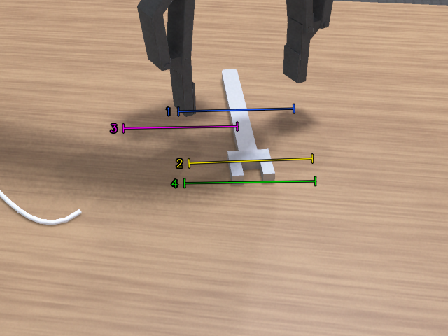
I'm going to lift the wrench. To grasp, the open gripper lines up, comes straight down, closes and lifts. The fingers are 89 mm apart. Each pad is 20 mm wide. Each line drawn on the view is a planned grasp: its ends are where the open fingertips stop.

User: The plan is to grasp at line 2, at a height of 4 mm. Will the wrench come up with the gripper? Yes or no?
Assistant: Yes
